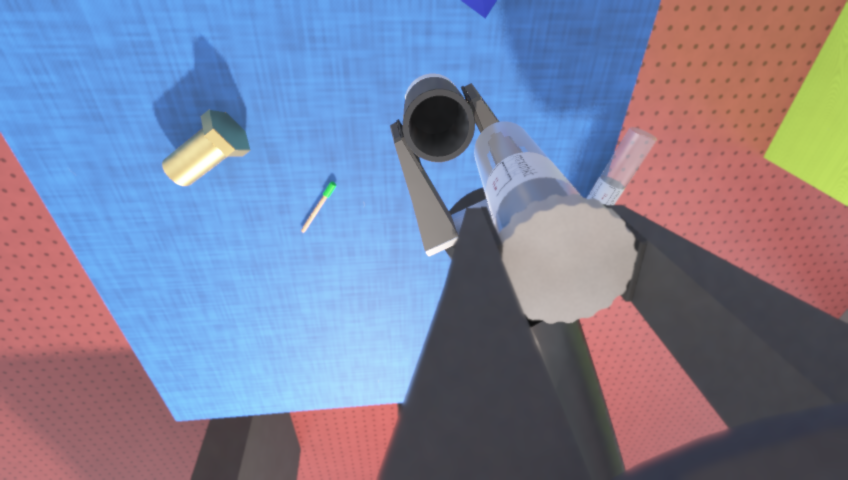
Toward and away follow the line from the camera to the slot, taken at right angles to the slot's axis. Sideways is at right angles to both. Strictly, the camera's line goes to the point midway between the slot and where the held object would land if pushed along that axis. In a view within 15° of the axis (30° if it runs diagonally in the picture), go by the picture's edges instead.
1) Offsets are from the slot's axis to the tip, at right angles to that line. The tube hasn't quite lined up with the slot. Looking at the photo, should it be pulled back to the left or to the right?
It should be pulled back to the left.
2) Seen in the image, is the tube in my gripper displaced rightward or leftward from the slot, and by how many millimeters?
Rightward, 22.1 mm
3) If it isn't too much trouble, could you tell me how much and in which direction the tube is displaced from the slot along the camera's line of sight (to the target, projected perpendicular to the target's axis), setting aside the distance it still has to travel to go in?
23.8 mm away from the camera
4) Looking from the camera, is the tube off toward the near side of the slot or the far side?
Far side
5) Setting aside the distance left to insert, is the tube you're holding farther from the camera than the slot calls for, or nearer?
Farther
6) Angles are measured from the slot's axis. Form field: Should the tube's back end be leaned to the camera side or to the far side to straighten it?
The back end should be leaned 2° to the far side.
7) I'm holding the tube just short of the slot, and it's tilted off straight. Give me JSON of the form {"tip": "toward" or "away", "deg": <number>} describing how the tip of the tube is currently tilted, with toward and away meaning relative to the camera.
{"tip": "away", "deg": 2}
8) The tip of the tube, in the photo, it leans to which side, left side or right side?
right
